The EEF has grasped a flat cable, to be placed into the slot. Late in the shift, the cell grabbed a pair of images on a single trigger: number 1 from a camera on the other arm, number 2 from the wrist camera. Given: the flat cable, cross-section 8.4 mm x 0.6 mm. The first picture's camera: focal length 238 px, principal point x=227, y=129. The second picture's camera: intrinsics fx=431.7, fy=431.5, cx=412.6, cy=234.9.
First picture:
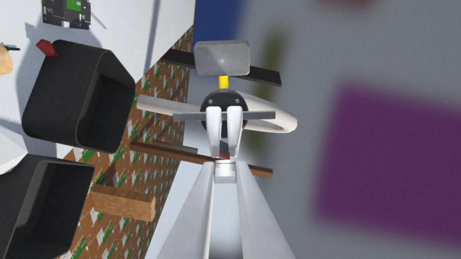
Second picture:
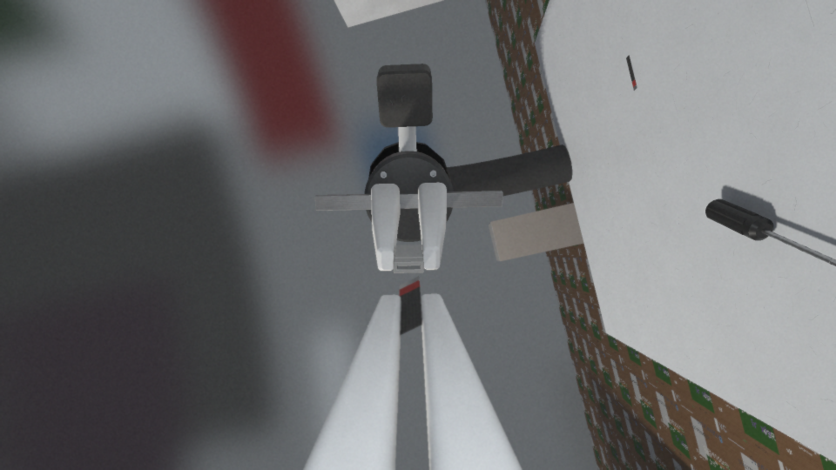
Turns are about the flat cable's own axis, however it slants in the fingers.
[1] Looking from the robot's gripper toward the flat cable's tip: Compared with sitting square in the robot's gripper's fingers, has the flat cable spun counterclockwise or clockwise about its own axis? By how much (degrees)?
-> 26.2 degrees counterclockwise
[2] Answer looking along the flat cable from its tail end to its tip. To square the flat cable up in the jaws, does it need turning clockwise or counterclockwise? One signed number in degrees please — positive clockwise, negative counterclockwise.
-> 26.2
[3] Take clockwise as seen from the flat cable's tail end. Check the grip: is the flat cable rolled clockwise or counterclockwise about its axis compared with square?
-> counterclockwise
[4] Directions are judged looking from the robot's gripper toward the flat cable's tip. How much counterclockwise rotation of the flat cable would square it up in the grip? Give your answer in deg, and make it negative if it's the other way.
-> -26.2
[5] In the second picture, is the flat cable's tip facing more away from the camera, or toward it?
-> away
